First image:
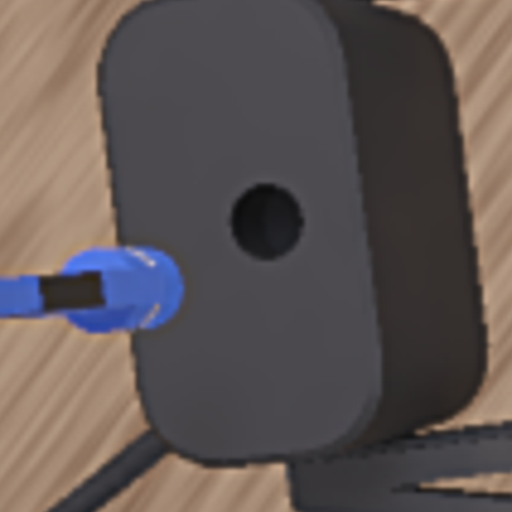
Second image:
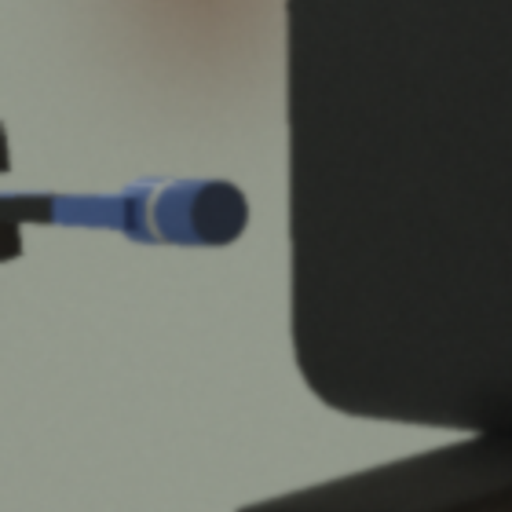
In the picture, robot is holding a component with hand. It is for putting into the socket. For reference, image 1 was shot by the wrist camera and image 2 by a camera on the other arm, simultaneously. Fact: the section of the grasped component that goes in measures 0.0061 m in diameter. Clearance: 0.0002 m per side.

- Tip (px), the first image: [145, 287]
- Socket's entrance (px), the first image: [266, 222]
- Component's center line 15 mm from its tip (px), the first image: [76, 292]
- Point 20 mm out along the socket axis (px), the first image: [177, 223]
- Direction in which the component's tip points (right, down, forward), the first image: [0.14, -0.06, 0.99]
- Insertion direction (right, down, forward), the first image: [0.20, -0.06, 0.98]
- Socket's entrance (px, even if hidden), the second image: [375, 164]
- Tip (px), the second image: [220, 213]
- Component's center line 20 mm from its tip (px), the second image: [85, 208]
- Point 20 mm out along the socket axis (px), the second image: [234, 161]
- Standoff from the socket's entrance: 24.7 mm
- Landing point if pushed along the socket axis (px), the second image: [391, 221]
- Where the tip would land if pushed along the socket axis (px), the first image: [257, 279]
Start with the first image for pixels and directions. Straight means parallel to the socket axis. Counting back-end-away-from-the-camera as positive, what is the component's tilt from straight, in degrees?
-4 degrees
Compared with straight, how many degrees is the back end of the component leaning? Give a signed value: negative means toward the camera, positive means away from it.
-4°
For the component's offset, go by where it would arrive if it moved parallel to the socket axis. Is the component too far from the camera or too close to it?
Too far from the camera, by 1.1 mm.
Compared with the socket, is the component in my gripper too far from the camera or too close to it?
It's too far from the camera.
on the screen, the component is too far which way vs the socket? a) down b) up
a
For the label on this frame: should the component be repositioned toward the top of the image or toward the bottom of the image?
Top
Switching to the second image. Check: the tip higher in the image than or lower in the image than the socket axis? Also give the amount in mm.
4.6 mm lower
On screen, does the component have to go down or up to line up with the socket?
Up
